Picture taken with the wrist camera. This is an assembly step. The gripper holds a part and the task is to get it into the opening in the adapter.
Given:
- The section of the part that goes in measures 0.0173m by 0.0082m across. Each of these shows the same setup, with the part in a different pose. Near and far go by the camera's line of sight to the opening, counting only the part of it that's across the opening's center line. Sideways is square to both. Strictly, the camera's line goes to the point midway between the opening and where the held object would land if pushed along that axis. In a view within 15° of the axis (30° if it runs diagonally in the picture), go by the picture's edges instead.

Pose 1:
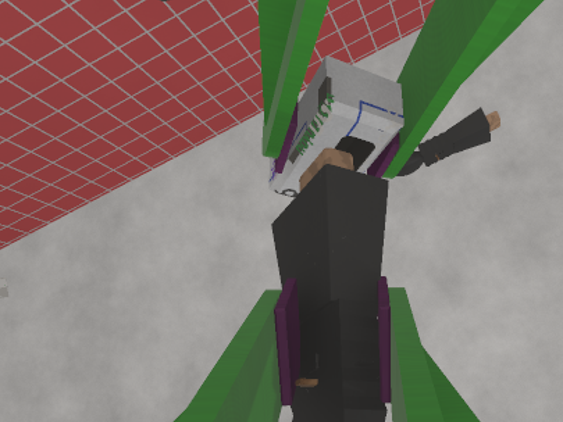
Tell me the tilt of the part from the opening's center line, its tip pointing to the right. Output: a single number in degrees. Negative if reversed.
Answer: -1
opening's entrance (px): [346, 159]
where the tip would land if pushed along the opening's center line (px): [325, 145]
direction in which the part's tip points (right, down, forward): [-0.07, -0.95, 0.31]

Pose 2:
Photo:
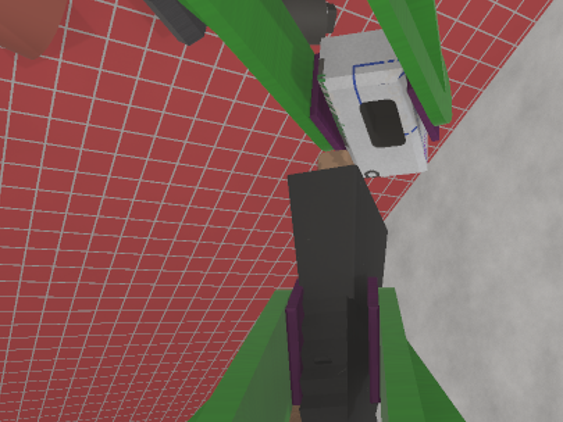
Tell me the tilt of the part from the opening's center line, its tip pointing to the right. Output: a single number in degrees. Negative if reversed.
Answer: -3
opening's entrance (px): [383, 125]
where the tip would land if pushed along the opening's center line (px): [344, 125]
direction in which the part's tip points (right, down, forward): [-0.03, -0.94, 0.35]

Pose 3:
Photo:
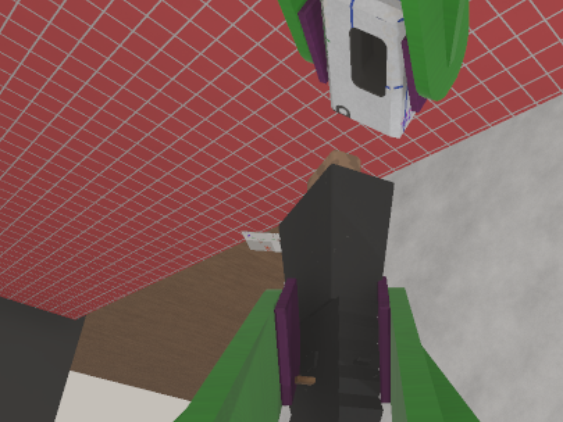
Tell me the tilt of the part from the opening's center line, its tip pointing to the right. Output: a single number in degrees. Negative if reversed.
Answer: -27
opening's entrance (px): [368, 64]
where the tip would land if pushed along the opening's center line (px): [366, 119]
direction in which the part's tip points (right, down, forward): [-0.03, -0.94, 0.35]

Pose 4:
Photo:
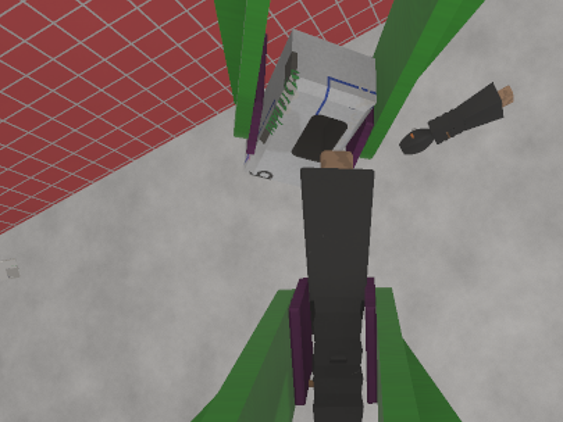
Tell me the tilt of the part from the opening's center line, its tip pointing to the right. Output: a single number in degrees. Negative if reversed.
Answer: 0
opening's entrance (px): [318, 139]
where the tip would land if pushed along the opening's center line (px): [336, 146]
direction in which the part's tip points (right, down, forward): [-0.03, -0.94, 0.35]

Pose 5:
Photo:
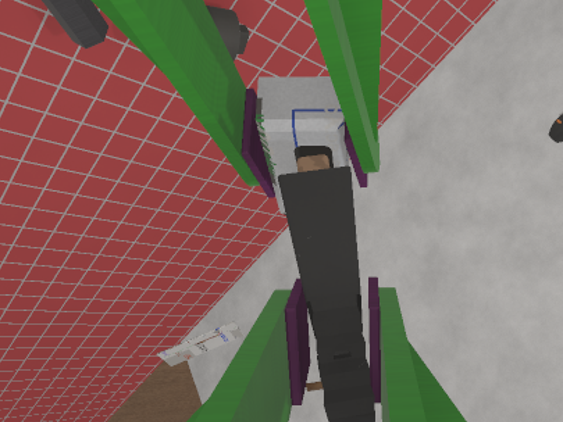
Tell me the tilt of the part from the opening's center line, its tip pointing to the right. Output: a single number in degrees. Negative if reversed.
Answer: -8
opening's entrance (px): [315, 168]
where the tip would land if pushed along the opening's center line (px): [315, 161]
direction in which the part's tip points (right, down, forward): [-0.17, -0.91, 0.39]
